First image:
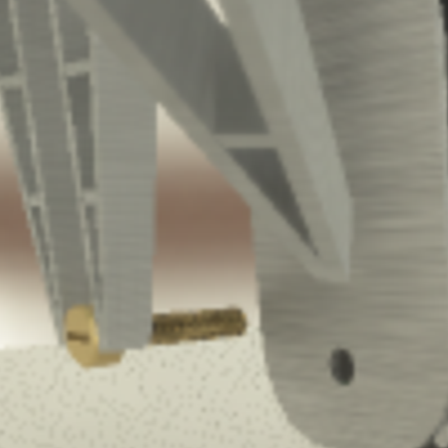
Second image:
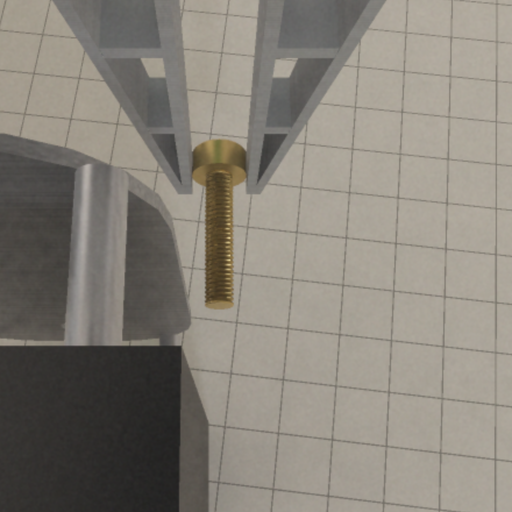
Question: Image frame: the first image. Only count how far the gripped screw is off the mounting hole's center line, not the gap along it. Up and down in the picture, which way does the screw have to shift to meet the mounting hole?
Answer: Down

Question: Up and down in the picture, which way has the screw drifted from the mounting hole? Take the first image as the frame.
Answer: Up

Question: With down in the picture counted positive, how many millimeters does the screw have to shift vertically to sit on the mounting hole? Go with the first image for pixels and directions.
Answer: 10.4 mm

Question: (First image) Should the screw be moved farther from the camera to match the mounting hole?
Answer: No

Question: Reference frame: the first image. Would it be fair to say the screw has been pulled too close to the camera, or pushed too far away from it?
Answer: pushed

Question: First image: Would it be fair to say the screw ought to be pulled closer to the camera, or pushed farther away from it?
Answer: pulled
